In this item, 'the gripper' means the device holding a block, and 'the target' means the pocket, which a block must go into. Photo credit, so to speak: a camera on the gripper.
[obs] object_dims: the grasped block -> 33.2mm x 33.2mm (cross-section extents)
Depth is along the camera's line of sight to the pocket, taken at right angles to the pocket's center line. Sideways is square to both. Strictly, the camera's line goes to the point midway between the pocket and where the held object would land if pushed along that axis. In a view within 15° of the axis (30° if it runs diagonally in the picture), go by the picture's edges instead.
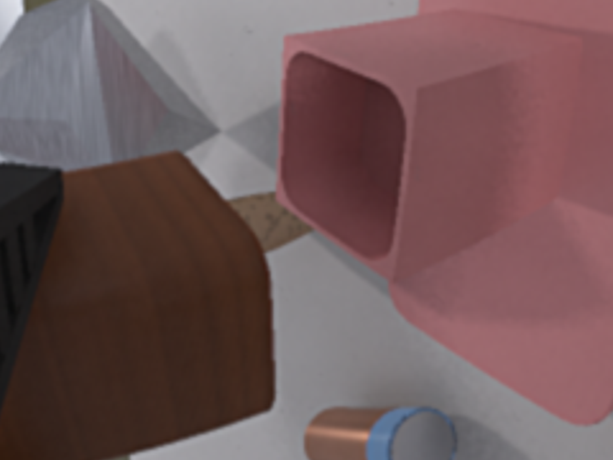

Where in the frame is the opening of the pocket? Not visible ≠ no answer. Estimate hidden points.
(335, 154)
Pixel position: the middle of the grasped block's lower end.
(223, 278)
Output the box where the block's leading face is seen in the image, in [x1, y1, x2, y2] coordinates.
[175, 142, 277, 417]
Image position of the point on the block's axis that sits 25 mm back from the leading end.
(48, 320)
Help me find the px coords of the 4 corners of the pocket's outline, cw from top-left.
(287, 43), (410, 93), (388, 274), (279, 197)
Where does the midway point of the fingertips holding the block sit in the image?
(45, 297)
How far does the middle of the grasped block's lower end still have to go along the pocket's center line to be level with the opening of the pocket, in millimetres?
30.9 mm
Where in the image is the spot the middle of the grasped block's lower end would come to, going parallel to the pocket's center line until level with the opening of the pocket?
(388, 222)
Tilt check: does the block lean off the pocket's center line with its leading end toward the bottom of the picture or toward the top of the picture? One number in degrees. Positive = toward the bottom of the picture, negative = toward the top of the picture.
-1
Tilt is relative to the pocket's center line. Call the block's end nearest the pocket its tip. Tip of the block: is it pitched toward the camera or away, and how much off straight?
Toward, 7°
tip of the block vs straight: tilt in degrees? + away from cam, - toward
-7°
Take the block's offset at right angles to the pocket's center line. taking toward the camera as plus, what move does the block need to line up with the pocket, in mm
-8.5 mm
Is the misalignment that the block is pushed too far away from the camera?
No
